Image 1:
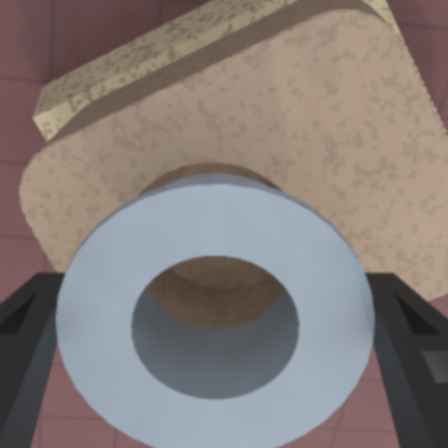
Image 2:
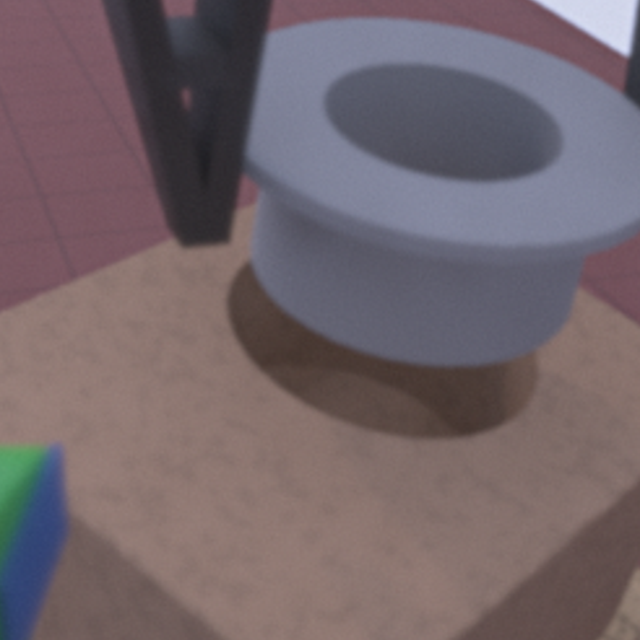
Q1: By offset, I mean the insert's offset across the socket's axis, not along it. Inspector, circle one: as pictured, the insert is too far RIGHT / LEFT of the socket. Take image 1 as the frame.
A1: Right

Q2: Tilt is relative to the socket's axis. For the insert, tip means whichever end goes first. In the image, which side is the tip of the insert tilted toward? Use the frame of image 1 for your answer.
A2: Left

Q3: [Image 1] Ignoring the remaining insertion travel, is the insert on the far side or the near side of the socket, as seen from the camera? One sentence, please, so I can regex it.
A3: It is on the near side.

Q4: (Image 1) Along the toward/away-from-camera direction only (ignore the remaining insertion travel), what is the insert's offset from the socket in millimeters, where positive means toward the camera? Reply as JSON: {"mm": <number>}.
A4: {"mm": 3}

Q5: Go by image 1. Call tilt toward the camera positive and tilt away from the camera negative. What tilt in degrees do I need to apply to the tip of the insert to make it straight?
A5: -3°

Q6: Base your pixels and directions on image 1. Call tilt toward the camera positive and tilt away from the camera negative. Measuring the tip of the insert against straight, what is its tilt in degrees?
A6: +3°
